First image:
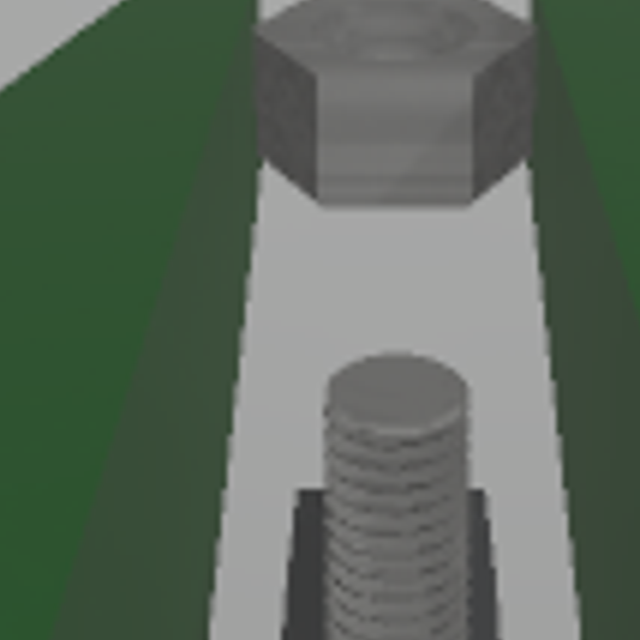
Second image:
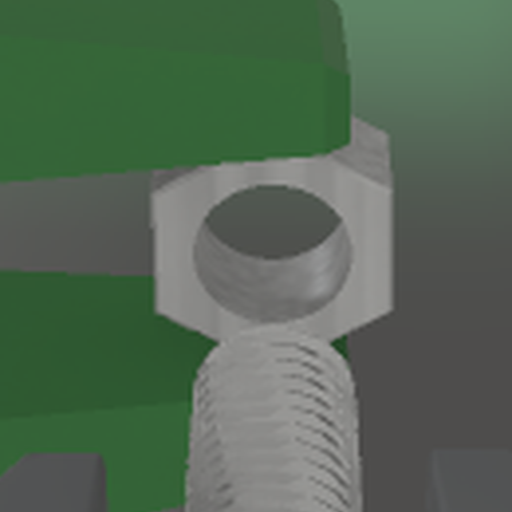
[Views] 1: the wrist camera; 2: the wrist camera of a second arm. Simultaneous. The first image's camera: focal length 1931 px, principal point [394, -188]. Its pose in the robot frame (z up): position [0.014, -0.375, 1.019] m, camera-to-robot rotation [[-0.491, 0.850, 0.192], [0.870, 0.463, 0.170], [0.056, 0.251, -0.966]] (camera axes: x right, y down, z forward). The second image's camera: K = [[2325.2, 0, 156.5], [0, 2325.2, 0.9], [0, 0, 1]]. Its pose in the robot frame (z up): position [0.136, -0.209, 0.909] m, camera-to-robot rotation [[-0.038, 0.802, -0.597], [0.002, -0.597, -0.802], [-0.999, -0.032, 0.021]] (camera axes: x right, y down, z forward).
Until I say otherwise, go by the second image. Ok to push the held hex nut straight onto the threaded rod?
Yes. It's lined up and straight, so push it straight on.
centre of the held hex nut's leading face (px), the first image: [394, 154]
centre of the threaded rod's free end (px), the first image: [396, 388]
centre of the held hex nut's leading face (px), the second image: [272, 254]
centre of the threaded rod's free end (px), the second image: [273, 391]
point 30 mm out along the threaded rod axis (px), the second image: [274, 159]
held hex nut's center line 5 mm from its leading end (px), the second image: [272, 218]
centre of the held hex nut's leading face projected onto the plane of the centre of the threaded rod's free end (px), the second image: [272, 393]
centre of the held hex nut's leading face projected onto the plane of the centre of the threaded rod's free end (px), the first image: [394, 389]
